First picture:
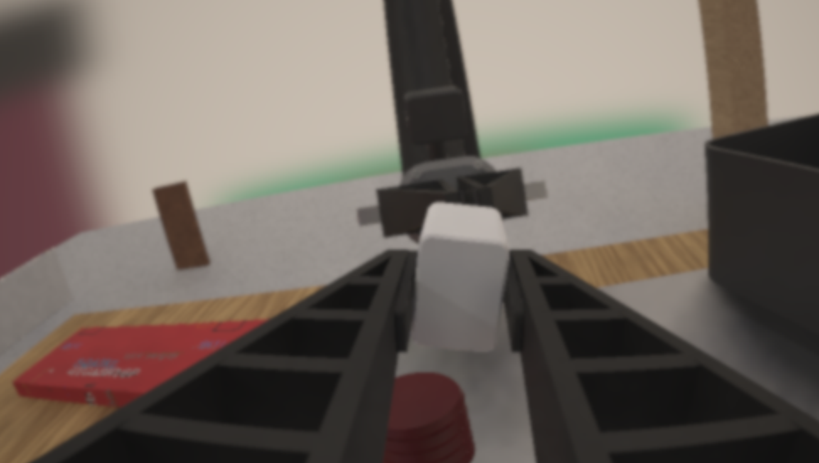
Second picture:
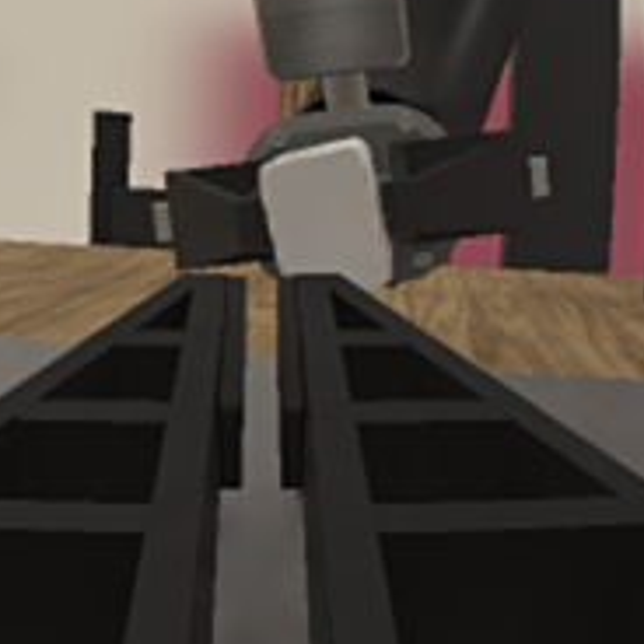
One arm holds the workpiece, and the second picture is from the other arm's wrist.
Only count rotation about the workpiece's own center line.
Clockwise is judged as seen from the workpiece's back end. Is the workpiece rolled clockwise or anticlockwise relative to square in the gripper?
Clockwise
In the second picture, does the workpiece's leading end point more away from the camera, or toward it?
Toward
